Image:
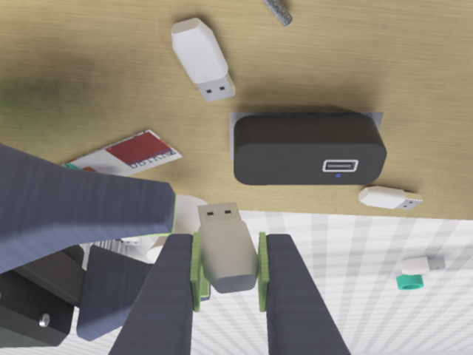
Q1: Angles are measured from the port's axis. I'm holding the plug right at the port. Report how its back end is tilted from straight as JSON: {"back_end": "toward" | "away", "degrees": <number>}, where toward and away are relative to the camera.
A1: {"back_end": "toward", "degrees": 14}
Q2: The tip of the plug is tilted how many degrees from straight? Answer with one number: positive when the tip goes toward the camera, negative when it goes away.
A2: -14°
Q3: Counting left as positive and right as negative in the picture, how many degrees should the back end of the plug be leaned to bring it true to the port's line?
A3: 12°
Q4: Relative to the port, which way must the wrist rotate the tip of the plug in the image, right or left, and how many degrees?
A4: Right, 12 degrees
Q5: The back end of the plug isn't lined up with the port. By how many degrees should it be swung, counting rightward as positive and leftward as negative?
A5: -12°
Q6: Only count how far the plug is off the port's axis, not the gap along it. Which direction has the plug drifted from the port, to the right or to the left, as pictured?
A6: It has drifted to the left.
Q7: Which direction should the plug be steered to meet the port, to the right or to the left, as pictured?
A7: It should be steered to the right.
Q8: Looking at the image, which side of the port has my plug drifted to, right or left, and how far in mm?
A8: Left, 45.4 mm
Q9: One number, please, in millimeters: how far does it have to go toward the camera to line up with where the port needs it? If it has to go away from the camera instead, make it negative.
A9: -28.9 mm
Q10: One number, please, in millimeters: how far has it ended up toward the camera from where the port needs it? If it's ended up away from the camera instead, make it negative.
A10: +28.9 mm
